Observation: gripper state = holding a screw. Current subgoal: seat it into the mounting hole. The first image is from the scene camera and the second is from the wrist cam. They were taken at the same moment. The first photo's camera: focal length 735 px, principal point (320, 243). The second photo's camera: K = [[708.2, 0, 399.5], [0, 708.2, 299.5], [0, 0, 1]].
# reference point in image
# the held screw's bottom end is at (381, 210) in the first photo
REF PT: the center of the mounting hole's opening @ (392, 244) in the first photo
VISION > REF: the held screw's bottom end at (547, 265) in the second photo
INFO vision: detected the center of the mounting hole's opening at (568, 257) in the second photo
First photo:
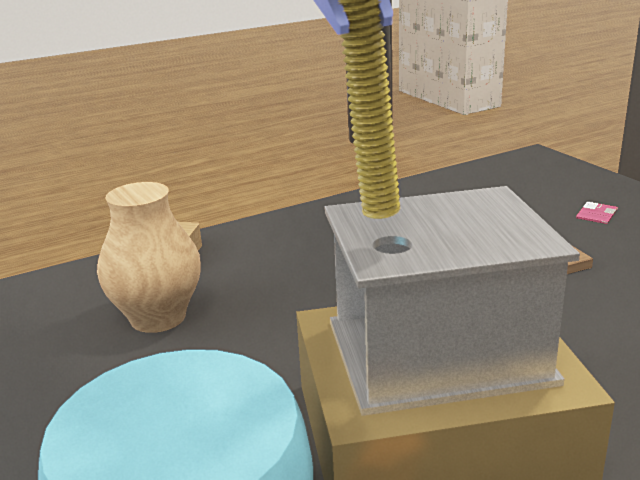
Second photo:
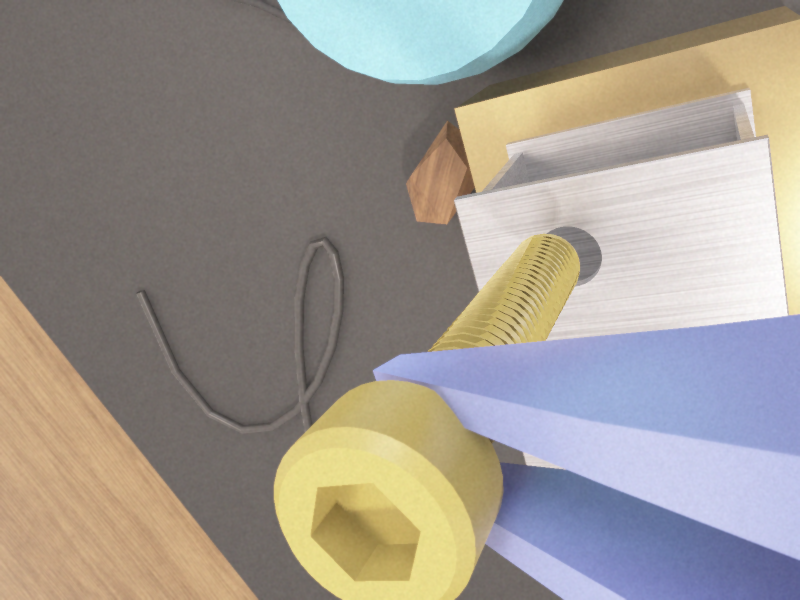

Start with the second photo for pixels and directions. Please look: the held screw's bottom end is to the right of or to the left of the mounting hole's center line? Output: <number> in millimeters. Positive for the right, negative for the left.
-3.9
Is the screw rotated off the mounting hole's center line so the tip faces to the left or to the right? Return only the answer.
Right
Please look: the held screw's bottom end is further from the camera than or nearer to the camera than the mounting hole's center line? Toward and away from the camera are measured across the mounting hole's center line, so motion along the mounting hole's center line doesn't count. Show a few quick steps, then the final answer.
The second photo: tip at (547, 265), mounting hole at (568, 257)
The first photo: tip at (381, 210), mounting hole at (392, 244)
Let g be the gap along the axis, d the offset away from the second photo's camera, and s the offset to the right in the second photo
s ≈ -3.9 mm
In the second photo it looks 3.4 mm out along the axis: 0.39 g + 0.92 d + 0.02 s = 3.4
In the first photo it looks 13.6 mm out along the axis: 0.89 g - 0.14 d + 0.42 s = 13.6
Solving: g = 16.6 mm, d = -3.3 mm
Answer: Nearer
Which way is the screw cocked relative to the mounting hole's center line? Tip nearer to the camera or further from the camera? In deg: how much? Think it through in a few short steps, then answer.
If it were straight, the screw would be seen about 24° from end-on
It's seen about 21° from end-on
Its tail end leans 24 - 21 = 3° nearer to the camera, so its tip points further from the camera
Answer: Further, 3°
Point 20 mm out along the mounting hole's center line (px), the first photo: (392, 200)
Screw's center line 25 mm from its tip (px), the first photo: (375, 152)
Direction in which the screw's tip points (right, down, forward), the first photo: [0.13, 0.88, 0.46]
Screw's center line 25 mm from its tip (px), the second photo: (522, 301)
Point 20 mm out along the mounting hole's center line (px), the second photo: (555, 289)
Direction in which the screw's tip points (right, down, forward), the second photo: [0.38, -0.34, 0.86]
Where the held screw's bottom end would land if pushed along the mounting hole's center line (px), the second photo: (558, 240)
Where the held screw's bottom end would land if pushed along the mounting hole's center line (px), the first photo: (381, 247)
